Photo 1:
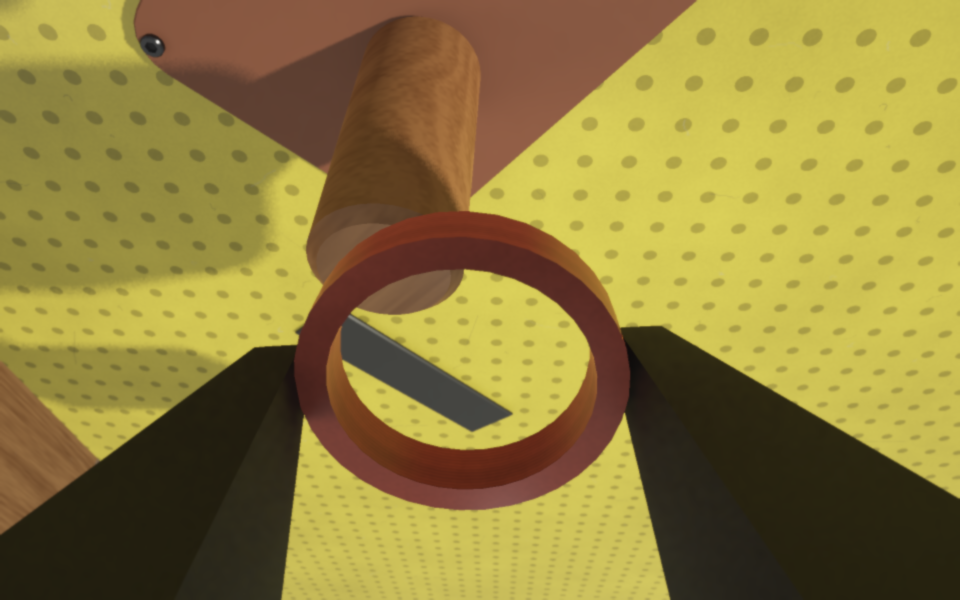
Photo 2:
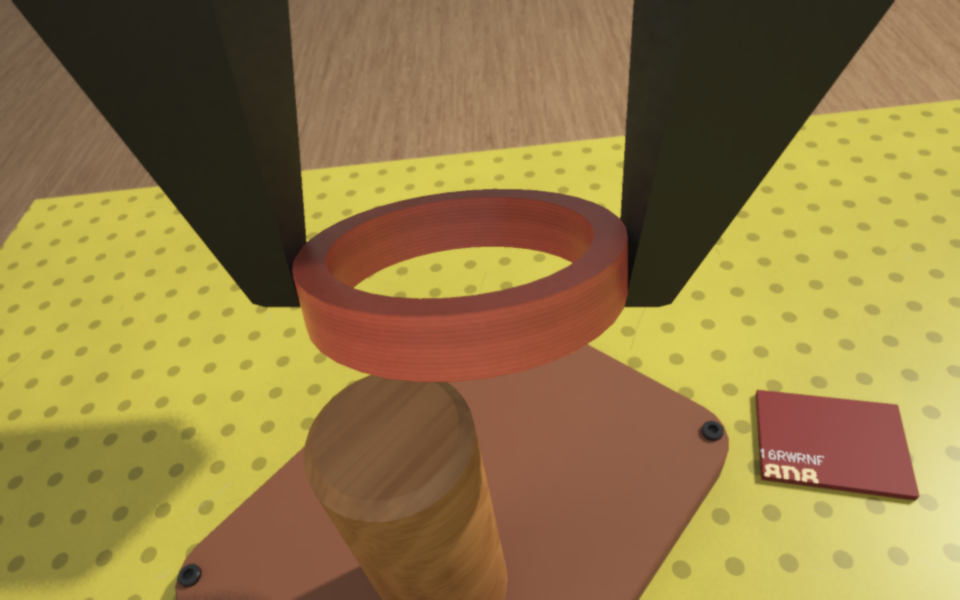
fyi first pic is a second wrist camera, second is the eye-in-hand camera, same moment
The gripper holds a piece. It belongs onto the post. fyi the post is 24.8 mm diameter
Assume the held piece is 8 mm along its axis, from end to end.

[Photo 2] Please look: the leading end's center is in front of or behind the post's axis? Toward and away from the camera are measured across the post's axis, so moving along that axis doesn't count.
behind

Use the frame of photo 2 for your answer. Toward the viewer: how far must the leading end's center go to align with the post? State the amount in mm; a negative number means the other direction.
2

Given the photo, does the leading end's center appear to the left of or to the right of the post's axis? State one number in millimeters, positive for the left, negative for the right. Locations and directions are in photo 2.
-15

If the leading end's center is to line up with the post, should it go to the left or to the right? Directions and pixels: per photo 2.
left

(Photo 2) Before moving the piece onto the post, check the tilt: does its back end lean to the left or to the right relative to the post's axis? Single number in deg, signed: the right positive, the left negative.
6

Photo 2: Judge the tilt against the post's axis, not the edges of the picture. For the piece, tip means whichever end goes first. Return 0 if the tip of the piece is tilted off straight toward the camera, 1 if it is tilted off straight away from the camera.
0

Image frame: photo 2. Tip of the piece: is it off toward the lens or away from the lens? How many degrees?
Toward the lens, 20°
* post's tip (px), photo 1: [383, 272]
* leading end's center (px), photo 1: [464, 354]
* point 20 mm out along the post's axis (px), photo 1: [363, 381]
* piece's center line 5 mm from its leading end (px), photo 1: [462, 377]
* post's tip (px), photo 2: [385, 431]
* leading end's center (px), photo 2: [465, 295]
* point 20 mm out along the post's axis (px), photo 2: [349, 341]
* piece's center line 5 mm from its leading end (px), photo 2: [461, 258]
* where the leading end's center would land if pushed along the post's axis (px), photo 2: [483, 386]
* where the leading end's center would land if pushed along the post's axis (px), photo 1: [472, 245]

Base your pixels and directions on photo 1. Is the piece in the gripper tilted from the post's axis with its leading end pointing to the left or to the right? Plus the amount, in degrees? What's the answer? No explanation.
2° right

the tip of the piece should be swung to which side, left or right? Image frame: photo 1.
left

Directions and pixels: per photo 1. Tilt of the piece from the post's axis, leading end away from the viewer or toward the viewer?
away

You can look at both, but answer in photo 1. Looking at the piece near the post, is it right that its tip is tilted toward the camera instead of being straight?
No
